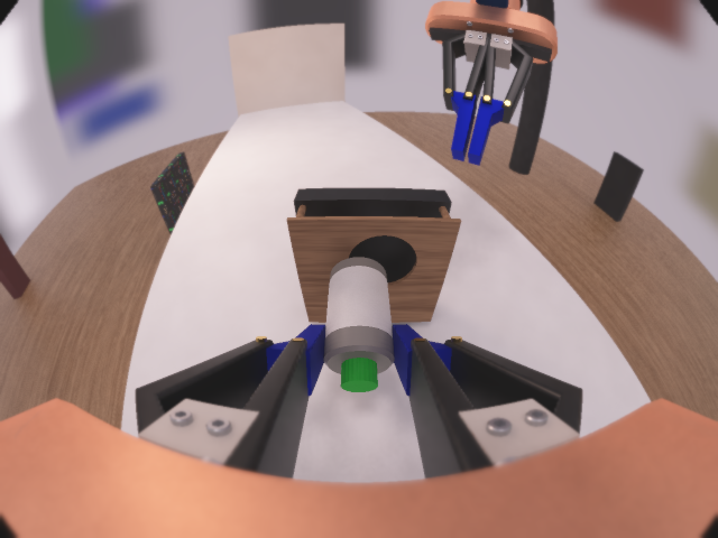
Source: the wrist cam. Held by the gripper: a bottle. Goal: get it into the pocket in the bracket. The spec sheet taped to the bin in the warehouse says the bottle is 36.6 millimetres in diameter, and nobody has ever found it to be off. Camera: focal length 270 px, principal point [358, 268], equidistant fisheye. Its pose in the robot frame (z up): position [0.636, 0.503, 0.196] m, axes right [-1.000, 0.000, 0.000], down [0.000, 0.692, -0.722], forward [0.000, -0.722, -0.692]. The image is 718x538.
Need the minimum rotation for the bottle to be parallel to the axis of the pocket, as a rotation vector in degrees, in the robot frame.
[2, 0, 0]
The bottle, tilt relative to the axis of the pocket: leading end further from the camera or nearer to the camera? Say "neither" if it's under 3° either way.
neither
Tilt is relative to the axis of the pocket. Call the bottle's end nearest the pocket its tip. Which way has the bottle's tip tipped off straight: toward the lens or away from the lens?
Toward the lens, by 2°.
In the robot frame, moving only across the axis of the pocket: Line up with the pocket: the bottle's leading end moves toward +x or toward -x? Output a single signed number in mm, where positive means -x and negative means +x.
16.0
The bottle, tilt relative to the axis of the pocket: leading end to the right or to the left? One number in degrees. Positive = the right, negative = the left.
0
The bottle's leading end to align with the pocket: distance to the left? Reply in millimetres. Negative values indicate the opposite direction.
-16.3
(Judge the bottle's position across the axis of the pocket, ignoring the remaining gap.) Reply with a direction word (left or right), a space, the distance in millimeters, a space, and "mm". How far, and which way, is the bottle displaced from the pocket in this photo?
left 16.3 mm
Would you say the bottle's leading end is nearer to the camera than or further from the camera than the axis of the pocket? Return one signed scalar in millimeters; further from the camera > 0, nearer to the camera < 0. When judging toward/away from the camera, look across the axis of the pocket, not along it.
4.3
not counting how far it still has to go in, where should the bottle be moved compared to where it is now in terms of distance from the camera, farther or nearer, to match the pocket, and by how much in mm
nearer, 4.3 mm
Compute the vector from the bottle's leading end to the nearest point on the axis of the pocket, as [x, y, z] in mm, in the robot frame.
[-16.0, 0.0, 5.3]
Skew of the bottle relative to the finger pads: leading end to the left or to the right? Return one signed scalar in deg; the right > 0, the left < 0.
0
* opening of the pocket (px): [382, 263]
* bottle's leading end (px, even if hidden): [358, 275]
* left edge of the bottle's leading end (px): [333, 276]
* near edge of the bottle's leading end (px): [356, 257]
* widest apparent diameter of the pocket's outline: 69 px
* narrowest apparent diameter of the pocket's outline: 51 px
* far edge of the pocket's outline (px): [382, 286]
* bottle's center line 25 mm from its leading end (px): [358, 306]
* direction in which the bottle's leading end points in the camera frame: [-0.01, -0.71, 0.70]
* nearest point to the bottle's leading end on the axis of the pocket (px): [383, 269]
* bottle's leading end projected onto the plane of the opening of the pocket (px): [358, 269]
